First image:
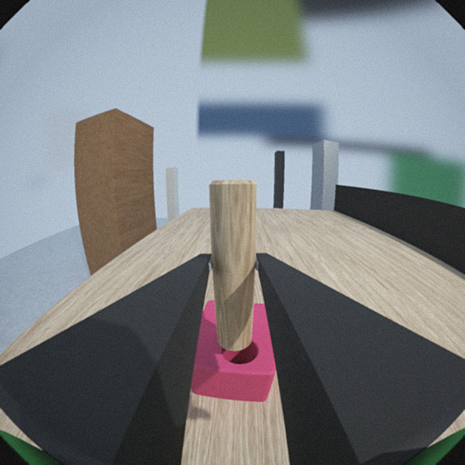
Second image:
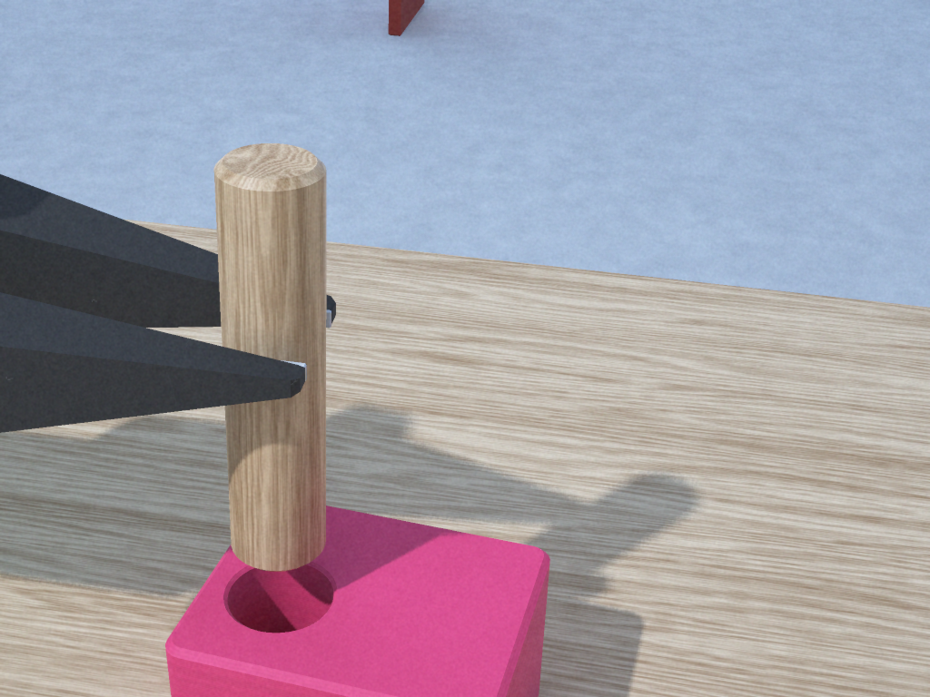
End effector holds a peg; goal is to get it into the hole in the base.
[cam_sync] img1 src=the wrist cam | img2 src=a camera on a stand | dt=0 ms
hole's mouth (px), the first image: [239, 349]
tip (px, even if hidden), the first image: [234, 340]
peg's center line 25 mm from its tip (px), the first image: [234, 314]
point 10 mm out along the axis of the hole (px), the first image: [240, 341]
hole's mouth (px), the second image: [280, 593]
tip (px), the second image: [278, 546]
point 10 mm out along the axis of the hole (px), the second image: [279, 563]
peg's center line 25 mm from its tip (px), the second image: [277, 467]
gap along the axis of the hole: 12.3 mm
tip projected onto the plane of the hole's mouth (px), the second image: [280, 582]
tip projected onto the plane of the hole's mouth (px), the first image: [234, 350]

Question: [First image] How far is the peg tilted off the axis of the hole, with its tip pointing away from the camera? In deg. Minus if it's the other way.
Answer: -1

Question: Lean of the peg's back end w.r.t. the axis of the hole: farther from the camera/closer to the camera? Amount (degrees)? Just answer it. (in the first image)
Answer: 1° farther

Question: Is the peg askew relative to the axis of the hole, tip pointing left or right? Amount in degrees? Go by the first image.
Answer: 1° right

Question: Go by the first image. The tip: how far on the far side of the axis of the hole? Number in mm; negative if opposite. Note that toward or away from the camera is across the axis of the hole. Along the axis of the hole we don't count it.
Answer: -1.2

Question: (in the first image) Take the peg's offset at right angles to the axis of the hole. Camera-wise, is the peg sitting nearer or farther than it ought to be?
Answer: nearer
